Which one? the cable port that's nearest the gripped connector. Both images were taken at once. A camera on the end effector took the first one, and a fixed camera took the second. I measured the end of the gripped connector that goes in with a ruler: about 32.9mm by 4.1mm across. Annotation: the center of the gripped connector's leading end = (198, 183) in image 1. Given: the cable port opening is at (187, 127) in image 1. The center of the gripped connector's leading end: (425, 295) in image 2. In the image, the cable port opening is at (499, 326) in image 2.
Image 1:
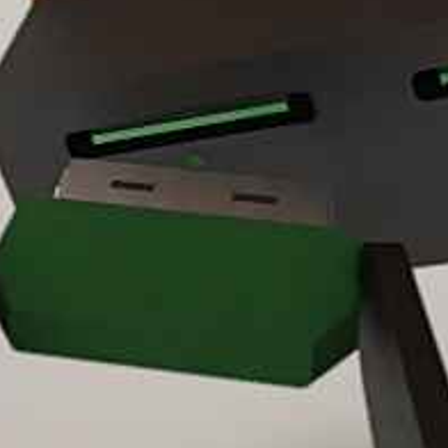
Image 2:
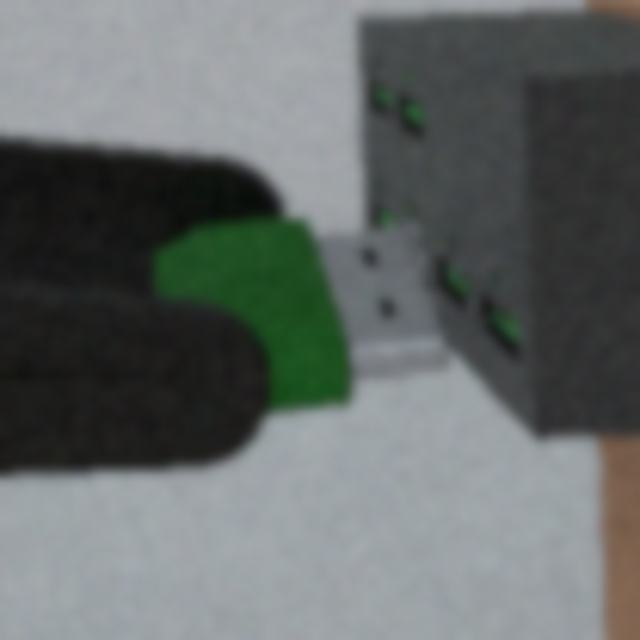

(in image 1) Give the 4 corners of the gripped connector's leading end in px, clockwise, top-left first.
(68, 156), (334, 183), (332, 211), (69, 184)

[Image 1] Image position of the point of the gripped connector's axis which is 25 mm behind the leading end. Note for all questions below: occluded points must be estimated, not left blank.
(162, 326)

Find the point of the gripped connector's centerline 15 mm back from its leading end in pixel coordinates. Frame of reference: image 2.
(286, 311)

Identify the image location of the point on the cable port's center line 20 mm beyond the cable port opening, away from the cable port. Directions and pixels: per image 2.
(312, 332)

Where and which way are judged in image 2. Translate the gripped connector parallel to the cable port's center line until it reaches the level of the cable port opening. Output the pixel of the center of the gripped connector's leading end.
(497, 293)

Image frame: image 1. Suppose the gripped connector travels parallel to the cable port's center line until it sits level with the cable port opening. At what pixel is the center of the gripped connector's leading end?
(204, 146)

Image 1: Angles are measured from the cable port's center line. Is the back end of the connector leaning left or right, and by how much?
Left, 3°

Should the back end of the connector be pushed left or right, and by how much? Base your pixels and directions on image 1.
Right, 3°

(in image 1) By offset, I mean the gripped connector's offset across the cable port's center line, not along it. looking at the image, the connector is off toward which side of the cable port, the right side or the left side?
the right side

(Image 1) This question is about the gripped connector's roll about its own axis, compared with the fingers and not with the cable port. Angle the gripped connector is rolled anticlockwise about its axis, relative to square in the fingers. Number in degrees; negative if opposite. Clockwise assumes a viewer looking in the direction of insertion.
-1

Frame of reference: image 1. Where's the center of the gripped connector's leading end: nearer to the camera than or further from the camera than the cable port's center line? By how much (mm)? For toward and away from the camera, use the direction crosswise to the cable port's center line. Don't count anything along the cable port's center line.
further, 2.4 mm

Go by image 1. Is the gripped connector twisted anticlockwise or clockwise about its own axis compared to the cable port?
clockwise

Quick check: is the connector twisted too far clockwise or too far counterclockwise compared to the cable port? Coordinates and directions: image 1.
clockwise

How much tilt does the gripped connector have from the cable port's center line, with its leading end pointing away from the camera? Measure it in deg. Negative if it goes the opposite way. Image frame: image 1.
4

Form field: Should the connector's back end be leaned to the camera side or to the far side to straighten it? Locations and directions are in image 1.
The back end should be leaned 4° to the far side.

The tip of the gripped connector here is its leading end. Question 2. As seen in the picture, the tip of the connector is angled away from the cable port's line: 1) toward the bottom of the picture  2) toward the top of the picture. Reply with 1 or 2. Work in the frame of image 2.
2

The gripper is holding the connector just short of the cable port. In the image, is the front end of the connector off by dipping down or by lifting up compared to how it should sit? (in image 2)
up
